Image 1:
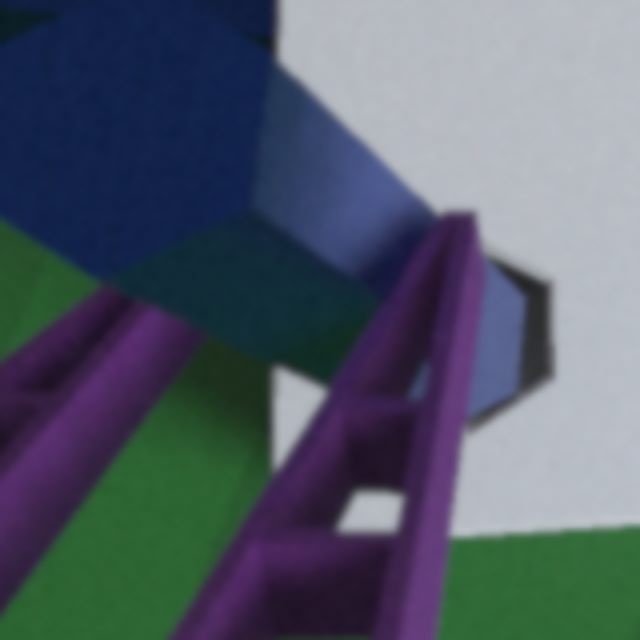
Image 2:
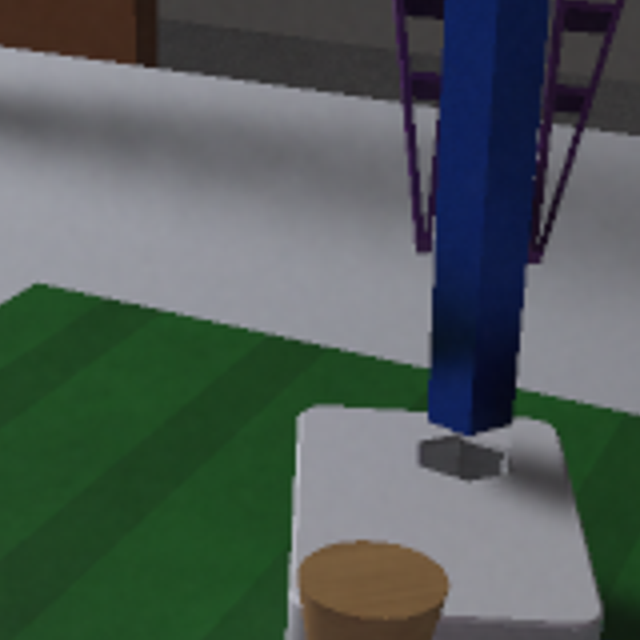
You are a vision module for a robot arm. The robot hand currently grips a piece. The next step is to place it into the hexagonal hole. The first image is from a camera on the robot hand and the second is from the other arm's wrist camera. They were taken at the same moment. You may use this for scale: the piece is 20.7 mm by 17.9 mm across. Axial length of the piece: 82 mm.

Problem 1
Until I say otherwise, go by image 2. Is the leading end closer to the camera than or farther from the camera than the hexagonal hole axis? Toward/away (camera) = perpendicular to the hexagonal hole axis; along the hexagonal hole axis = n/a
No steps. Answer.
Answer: farther

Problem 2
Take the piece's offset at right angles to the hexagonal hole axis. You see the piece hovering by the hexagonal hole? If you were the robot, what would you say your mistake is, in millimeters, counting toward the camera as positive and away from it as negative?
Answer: -1.6 mm

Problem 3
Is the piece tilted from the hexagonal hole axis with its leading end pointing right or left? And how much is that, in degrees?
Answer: 4° right

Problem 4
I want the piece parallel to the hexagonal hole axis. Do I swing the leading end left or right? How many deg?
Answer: 4° left

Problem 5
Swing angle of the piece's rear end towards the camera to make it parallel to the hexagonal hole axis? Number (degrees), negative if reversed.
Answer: -6

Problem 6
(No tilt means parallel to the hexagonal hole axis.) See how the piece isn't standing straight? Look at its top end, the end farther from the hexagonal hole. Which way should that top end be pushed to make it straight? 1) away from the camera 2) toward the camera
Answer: 1

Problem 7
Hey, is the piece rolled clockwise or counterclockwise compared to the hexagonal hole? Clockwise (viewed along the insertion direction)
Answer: clockwise
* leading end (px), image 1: (437, 342)
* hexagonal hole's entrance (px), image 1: (465, 333)
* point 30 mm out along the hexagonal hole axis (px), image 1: (370, 311)
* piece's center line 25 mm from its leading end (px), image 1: (372, 297)
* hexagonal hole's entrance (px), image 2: (464, 456)
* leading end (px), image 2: (470, 410)
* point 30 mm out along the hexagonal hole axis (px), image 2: (483, 317)
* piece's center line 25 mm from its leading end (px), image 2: (478, 296)
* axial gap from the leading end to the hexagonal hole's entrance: 9.6 mm
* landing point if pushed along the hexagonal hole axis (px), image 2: (464, 453)
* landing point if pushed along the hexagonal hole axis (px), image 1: (465, 348)

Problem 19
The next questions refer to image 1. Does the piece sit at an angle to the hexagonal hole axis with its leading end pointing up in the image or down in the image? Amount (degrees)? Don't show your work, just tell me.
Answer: 7° down
